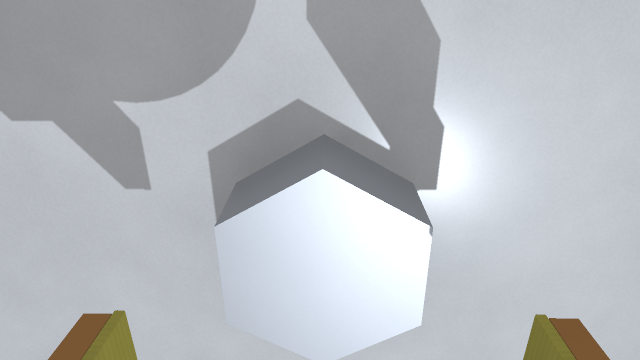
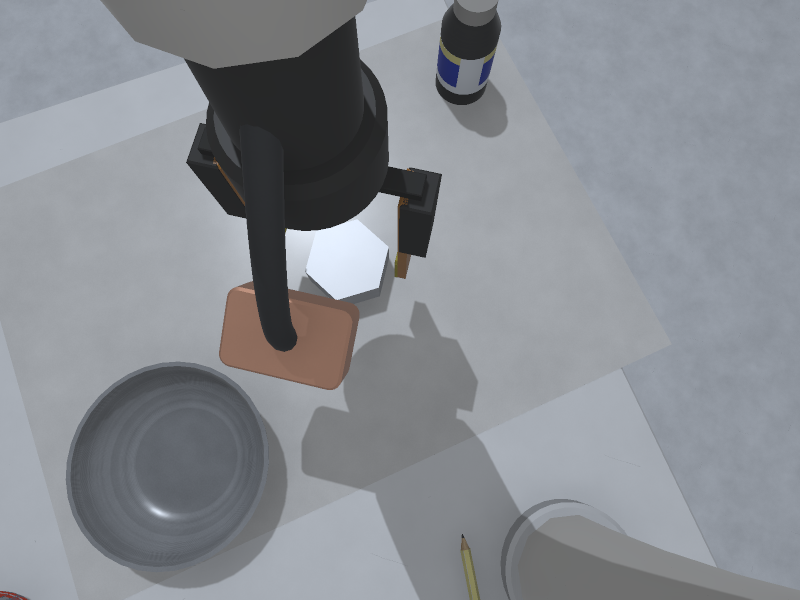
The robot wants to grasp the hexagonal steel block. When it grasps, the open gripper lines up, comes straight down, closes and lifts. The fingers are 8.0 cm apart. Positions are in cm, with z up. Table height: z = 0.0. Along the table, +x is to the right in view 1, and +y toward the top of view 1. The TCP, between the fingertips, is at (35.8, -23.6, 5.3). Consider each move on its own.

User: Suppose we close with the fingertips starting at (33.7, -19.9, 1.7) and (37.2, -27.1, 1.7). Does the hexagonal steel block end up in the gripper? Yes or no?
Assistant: Yes

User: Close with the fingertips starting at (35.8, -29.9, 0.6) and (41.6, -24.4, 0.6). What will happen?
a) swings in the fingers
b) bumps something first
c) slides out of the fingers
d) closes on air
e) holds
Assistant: d
